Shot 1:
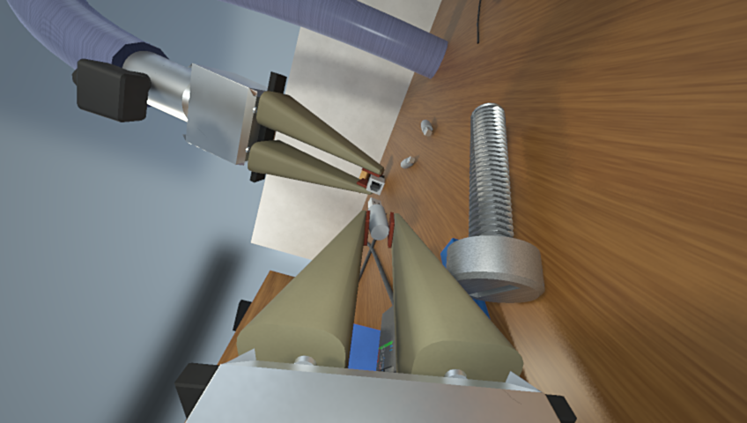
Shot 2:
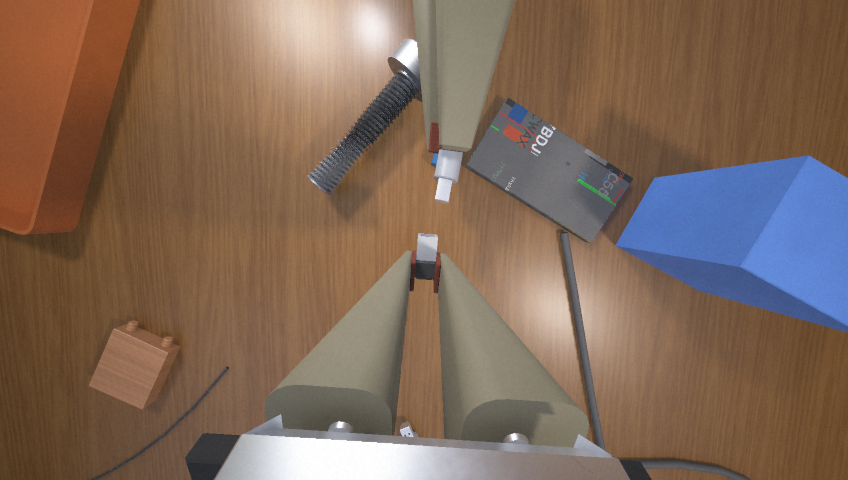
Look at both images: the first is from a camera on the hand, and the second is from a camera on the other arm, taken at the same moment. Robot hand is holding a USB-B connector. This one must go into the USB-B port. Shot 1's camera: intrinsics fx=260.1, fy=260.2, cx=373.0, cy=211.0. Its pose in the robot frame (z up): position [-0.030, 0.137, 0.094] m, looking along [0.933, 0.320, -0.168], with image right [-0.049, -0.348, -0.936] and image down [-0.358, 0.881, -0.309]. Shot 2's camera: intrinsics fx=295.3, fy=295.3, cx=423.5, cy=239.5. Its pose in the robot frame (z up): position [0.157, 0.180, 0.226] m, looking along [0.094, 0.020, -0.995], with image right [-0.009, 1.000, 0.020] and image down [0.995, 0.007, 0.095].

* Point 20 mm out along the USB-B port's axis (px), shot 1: (374, 195)
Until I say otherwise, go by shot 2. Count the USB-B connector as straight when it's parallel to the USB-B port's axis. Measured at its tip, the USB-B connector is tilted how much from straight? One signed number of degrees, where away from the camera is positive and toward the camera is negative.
-12°
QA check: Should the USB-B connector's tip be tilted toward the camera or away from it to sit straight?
The tip should be tilted 12° away from the camera.
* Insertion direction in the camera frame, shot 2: [-0.08, 0.99, 0.15]
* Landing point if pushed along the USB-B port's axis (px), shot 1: (374, 194)
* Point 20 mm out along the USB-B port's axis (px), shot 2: (430, 198)
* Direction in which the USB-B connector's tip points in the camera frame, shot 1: [-0.11, -0.55, 0.83]
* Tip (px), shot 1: (373, 202)
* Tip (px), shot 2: (441, 201)
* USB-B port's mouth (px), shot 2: (427, 235)
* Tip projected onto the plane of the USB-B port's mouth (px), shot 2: (438, 235)
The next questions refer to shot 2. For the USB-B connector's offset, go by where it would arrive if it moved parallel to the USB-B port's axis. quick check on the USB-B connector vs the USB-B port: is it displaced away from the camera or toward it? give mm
away from the camera, 2 mm
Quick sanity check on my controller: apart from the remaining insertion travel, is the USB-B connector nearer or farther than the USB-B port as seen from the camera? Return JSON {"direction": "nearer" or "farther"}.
{"direction": "farther"}
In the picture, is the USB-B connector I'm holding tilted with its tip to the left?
Yes
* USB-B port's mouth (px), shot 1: (375, 186)
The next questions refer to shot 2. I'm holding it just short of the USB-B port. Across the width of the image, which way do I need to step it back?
To the left.
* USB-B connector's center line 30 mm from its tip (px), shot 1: (378, 227)
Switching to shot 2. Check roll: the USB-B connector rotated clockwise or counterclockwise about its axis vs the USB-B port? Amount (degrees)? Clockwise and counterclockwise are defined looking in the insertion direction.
Clockwise, 5°
